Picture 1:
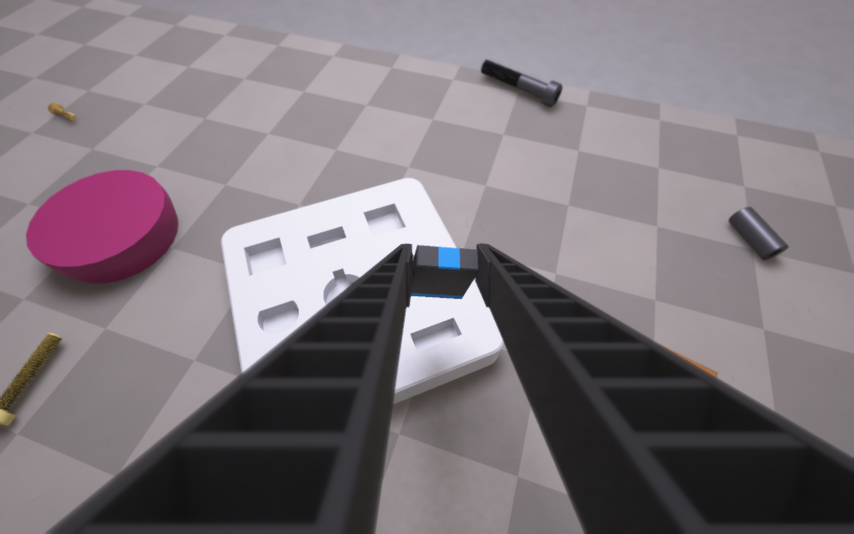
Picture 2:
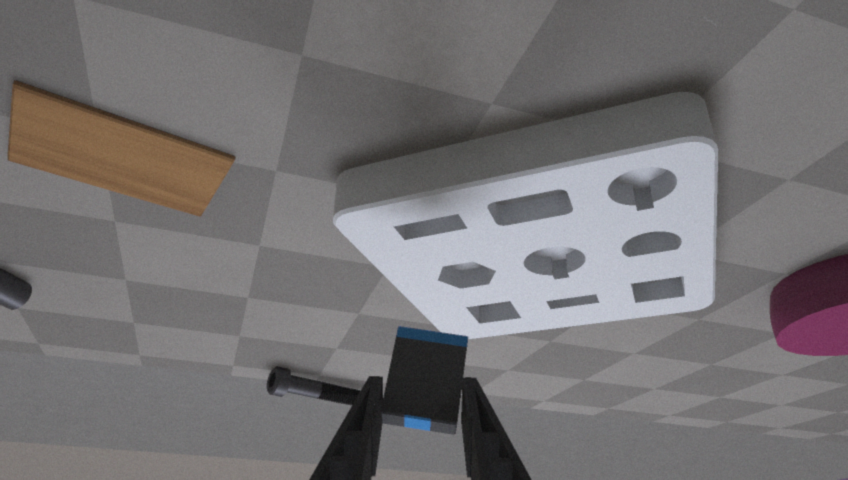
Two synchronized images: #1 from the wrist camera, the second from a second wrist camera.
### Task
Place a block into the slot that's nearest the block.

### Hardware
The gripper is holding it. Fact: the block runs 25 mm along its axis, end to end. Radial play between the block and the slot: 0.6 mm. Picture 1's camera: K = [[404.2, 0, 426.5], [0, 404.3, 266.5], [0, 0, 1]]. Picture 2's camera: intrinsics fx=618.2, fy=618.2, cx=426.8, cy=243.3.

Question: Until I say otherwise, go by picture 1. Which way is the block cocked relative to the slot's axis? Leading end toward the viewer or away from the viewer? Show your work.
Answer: Leading end at [435, 288]
20 mm back along its center line: [445, 263]
If it were straight, that would be at [436, 256]
The difference has a component of 6.7 px toward the viewer
At about 2.66 px/mm, that's 6.7 / 2.66 = 2.5 mm
Its rear end leans asin(2.5 / 20) = 7° that way, so its leading end points away from the viewer
=> Away
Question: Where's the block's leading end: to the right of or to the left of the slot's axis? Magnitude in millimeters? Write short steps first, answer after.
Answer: Leading end at [435, 288], slot at [436, 334]
Gap along the axis ≈ 32.6 mm
Pushed straight in, it lands at [433, 327]
Its miss has a component of 3.0 px to the left
Scale that way ≈ 2.39 px/mm
Offset = 3.0 / 2.39 = 1.3 mm
=> Left, 1.3 mm
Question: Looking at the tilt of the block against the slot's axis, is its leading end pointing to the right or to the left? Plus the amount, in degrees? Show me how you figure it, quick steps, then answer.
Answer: Leading end at [435, 288]
20 mm back along its center line: [445, 263]
If it were straight, that would be at [436, 256]
The difference has a component of 9.5 px to the right
At about 3.22 px/mm, that's 9.5 / 3.22 = 3.0 mm
Its rear end leans asin(3.0 / 20) = 9° that way, so its leading end points to the left
=> Left, 9°
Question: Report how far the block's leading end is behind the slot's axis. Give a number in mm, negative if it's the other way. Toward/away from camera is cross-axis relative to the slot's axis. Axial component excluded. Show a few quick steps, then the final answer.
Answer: Picture 1: leading end at [435, 288], slot at [436, 334]
Picture 2: leading end at [432, 336], slot at [430, 227]
Let g be the gap along the axis, d the offset away from picture 1's camera, and s the offset to the right in picture 1
s ≈ -1.2 mm
In picture 1 it looks 15.9 mm out along the axis: 0.4 g + 0.91 d + 0.01 s = 15.9
In picture 2 it looks 29.5 mm out along the axis: 0.86 g + 0.52 d - 0.03 s = 29.5
Solving: g = 32.3 mm, d = 3.3 mm
=> 3.3
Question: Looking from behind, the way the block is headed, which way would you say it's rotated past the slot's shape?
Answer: Clockwise.
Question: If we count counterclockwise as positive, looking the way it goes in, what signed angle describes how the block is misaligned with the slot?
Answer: -22°
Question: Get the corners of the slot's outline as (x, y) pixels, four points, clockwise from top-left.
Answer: [409, 333], [453, 317], [462, 334], [417, 351]
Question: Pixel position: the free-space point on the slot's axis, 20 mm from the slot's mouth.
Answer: [437, 312]
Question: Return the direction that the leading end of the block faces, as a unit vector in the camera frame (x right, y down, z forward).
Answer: [-0.14, 0.43, 0.89]
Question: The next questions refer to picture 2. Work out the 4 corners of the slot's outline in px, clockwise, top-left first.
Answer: [393, 226], [458, 213], [467, 228], [404, 240]
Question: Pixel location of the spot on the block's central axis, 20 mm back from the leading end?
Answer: [421, 406]
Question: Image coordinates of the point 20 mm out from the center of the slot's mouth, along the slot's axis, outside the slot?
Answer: [429, 289]
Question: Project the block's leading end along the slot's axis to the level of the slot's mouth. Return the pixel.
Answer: [434, 232]
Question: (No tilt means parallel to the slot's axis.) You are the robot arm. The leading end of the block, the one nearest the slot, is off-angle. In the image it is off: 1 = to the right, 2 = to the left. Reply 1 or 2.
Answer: 1
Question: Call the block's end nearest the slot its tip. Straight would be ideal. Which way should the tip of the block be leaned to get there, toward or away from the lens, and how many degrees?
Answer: Toward the lens, 8°
